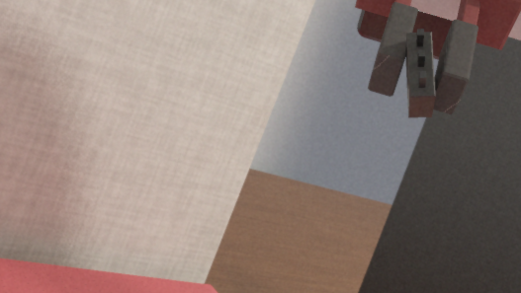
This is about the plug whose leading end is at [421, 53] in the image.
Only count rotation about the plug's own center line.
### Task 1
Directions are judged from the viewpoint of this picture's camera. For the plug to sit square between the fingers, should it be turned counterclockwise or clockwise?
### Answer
clockwise
